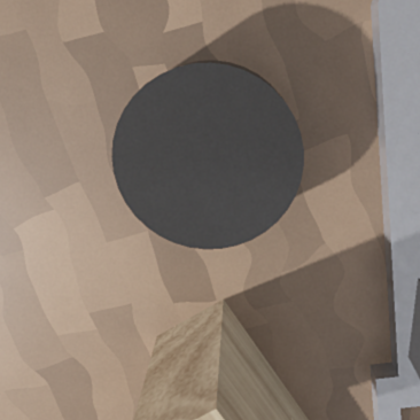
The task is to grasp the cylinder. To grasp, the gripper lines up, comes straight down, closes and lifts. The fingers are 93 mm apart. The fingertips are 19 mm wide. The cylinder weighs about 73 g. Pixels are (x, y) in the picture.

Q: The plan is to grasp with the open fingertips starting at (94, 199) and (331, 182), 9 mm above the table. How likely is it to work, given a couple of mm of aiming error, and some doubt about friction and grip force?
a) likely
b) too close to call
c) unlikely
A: a
